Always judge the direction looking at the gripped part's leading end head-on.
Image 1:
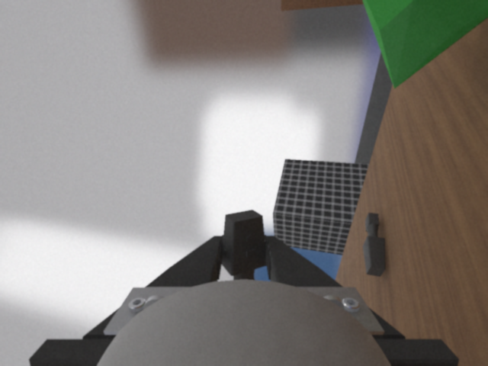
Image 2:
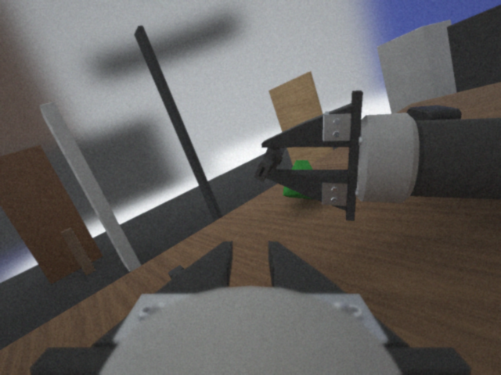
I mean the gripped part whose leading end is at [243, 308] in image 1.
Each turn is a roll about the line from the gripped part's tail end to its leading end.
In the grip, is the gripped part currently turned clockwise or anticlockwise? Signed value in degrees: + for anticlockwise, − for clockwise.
-27.8
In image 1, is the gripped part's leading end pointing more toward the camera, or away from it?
Away
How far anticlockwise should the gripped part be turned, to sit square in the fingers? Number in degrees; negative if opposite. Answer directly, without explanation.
27.8
